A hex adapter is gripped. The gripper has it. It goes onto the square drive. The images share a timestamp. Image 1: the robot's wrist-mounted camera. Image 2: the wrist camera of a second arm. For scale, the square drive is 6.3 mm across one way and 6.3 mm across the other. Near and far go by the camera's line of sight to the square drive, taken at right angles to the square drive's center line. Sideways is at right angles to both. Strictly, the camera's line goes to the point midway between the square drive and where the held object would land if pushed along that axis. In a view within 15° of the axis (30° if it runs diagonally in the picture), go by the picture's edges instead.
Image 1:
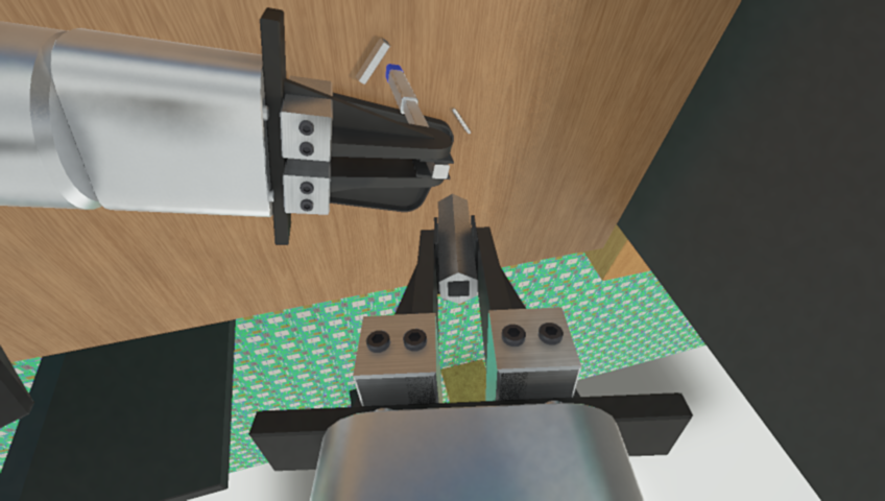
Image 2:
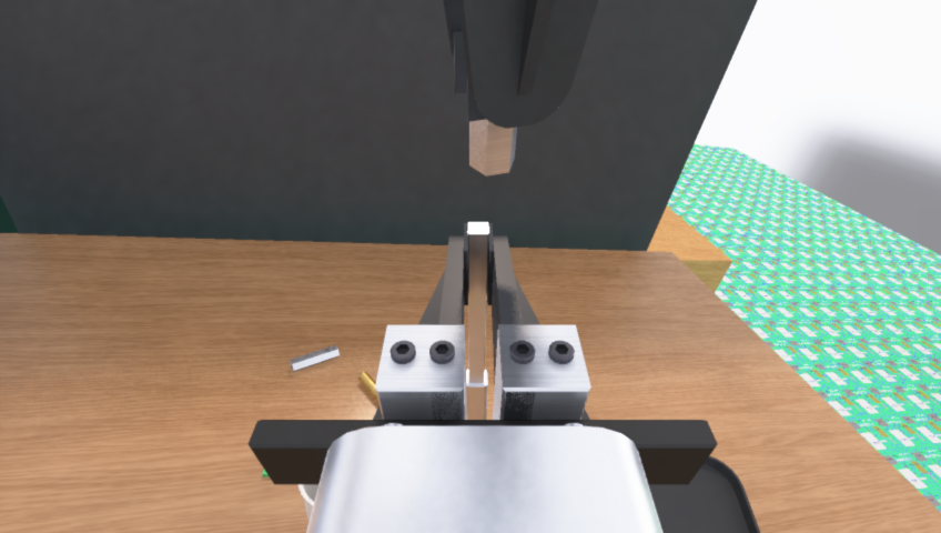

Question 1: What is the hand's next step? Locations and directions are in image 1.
Swing the hex adapter's tail end 11° right and 7° farther from the camera, pivoting on its leading end. Twist it 14° clockwise, as seen from its tail end. Shift the hex adapter 1.8 mm right and 3.1 mm closer to the camera. Then push it straight on.
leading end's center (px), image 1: (452, 207)
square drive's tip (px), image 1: (441, 171)
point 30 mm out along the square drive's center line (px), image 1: (460, 212)
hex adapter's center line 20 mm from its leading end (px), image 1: (455, 238)
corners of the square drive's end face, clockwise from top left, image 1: (435, 164), (449, 165), (446, 178), (432, 178)
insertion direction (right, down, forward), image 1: [-0.24, -0.64, 0.73]
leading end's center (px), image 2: (491, 162)
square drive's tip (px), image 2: (478, 227)
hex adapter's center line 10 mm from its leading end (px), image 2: (493, 131)
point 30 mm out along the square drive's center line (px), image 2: (479, 132)
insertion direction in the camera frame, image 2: [0.00, 0.80, 0.61]
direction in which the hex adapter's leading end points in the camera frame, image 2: [0.00, 0.64, 0.77]
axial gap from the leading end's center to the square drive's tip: 21.4 mm
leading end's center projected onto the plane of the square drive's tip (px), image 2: (489, 227)
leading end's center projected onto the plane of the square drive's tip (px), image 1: (439, 179)
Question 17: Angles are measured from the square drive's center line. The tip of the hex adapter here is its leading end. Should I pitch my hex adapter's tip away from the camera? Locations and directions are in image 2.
No.
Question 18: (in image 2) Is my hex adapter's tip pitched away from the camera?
Yes.
